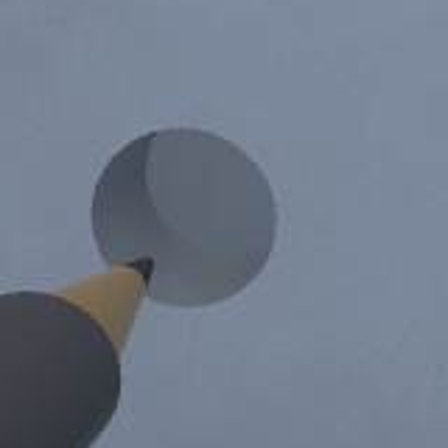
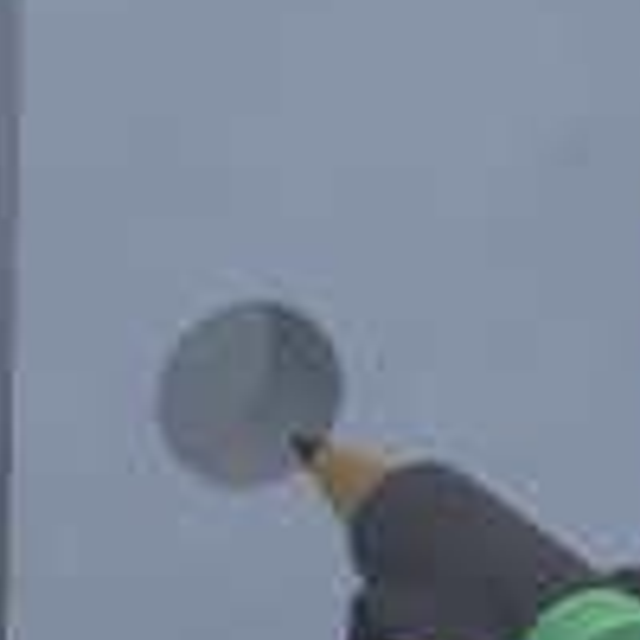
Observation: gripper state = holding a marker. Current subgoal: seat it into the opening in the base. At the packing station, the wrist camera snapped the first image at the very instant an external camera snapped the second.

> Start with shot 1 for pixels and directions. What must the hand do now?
It's lined up and straight, so push it straight in.

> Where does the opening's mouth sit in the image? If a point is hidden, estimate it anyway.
(184, 218)

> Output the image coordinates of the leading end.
(147, 263)

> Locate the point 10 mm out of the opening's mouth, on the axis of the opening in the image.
(160, 241)

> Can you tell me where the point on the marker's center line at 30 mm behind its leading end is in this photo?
(51, 357)

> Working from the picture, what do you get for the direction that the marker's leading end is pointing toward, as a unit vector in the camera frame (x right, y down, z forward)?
[-0.02, -0.17, 0.99]

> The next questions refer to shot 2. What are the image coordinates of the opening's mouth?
(250, 395)

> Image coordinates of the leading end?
(300, 442)

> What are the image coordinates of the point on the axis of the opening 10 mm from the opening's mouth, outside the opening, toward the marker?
(281, 419)

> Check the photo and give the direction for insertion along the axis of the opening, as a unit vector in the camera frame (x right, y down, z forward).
[-0.40, -0.22, 0.89]

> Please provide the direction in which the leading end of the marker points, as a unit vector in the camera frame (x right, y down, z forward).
[-0.39, -0.22, 0.89]

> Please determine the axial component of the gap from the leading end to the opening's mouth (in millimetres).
15.7 mm

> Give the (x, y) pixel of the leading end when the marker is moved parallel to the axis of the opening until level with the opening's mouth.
(250, 404)

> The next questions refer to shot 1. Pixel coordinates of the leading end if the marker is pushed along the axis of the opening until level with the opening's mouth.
(184, 226)

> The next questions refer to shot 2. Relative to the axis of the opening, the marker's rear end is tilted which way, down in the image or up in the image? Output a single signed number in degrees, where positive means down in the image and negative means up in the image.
0
